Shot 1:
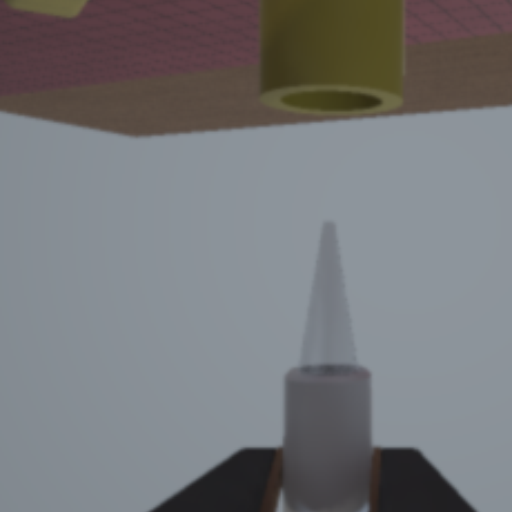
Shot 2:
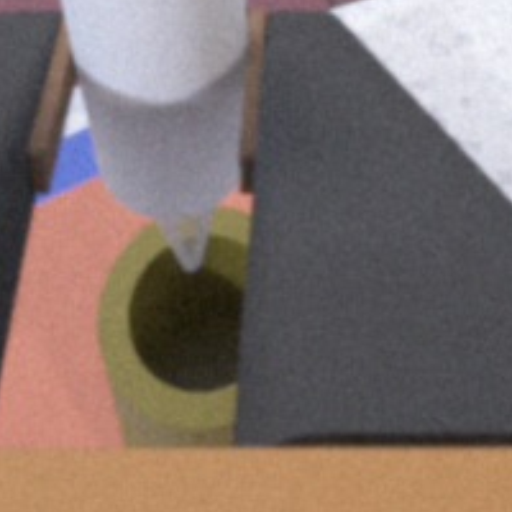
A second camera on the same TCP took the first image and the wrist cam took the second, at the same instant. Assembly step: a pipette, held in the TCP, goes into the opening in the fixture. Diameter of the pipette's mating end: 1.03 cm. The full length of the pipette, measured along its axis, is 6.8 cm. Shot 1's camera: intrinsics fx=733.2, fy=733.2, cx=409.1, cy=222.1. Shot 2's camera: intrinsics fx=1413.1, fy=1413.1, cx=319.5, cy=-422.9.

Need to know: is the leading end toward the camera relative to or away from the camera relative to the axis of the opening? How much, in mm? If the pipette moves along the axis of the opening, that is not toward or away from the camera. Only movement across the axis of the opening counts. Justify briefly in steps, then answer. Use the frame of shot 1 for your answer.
Shot 1: leading end at (329, 221), opening at (331, 101)
Shot 2: leading end at (191, 261), opening at (203, 310)
Let g be the gap along the axis, d the offset away from shot 1's camera, and s the offset to the right in shot 1
s ≈ -0.4 mm
In shot 1 it looks 20.7 mm out along the axis: 0.98 g + 0.2 d = 20.7
In shot 2 it looks 5.0 mm out along the axis: 0.37 g + 0.89 d + 0.28 s = 5.0
Solving: g = 21.8 mm, d = -3.3 mm
So: Toward, 3.3 mm
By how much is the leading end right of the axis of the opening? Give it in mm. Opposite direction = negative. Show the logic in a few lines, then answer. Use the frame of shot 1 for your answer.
Leading end at (329, 221), opening at (331, 101)
Gap along the axis ≈ 21.8 mm
Pushed straight in, it lands at (329, 97)
Its miss has a component of 2.4 px left
Scale that way ≈ 5.67 px/mm
Offset = 2.4 / 5.67 = 0.4 mm
So: -0.4
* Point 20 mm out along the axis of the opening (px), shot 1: (331, 212)
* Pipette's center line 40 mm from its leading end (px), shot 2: (164, 67)
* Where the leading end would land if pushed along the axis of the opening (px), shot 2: (202, 341)
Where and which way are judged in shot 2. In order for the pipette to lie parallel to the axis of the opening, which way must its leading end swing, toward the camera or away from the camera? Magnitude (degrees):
0°
